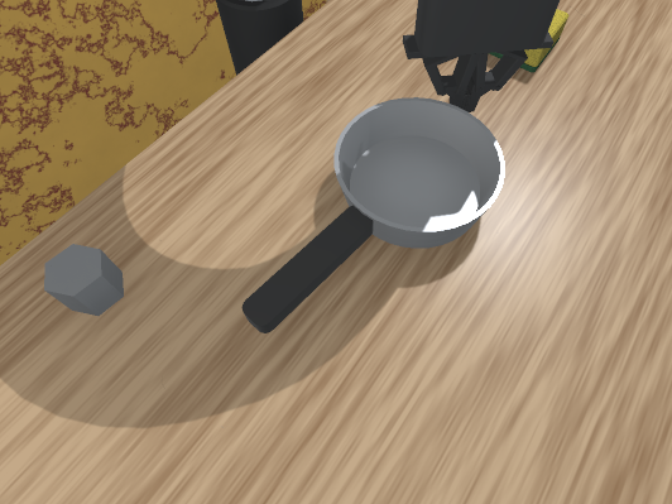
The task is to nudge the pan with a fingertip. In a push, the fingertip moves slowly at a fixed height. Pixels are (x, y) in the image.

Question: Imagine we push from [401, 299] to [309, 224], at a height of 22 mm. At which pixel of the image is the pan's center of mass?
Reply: [409, 184]

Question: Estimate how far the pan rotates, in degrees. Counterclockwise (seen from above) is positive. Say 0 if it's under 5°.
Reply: -27
